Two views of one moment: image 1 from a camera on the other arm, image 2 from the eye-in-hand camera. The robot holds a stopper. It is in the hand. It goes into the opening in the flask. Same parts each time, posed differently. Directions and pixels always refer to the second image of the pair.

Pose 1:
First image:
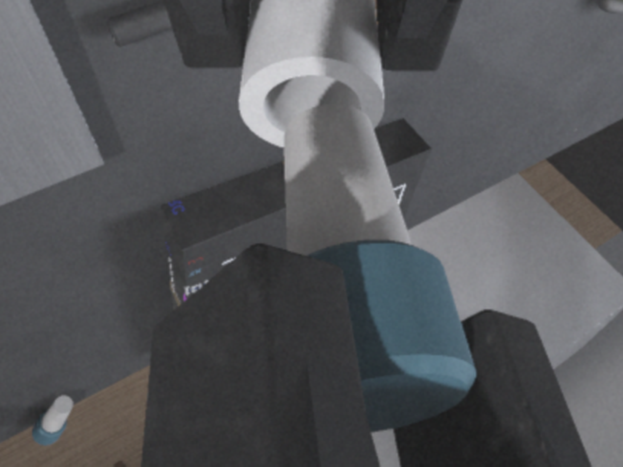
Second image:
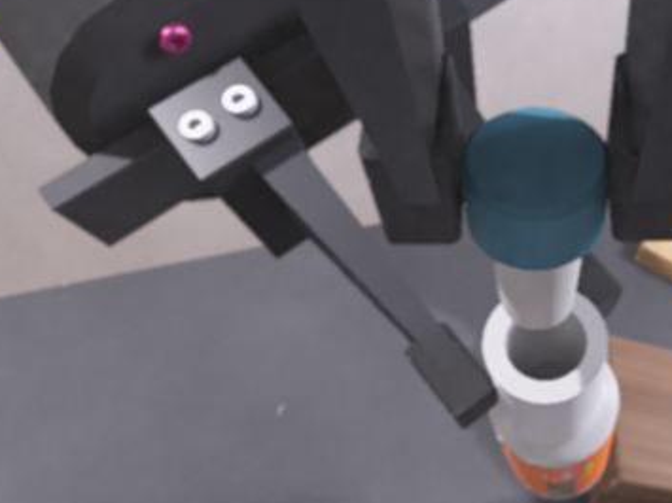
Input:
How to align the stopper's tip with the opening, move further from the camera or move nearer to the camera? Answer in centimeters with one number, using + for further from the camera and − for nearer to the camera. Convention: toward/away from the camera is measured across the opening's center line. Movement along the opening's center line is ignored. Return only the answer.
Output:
-0.45
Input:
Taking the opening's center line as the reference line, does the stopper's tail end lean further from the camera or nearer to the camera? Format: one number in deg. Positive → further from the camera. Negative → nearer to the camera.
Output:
+7.5

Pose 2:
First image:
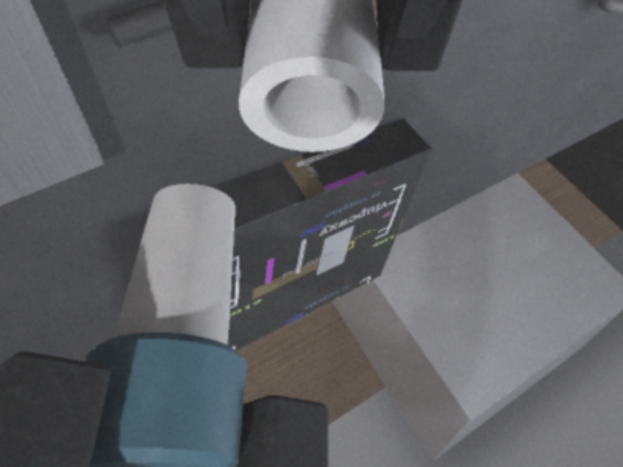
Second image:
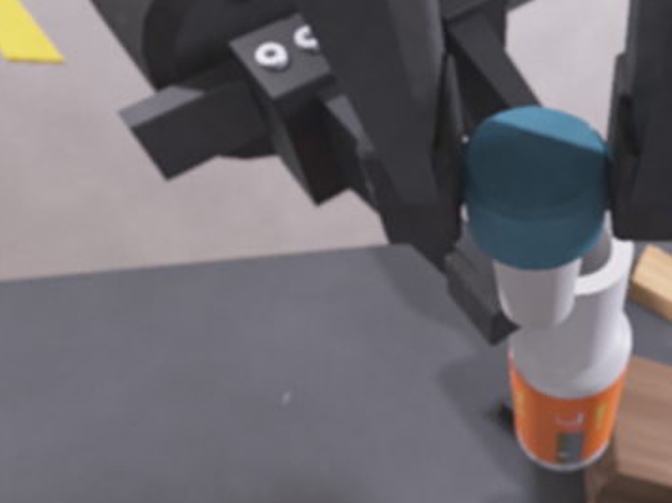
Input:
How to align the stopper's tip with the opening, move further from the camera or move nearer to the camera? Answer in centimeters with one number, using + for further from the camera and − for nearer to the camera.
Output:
+1.72
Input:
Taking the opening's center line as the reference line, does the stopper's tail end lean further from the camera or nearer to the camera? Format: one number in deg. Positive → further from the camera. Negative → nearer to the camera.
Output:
0.0
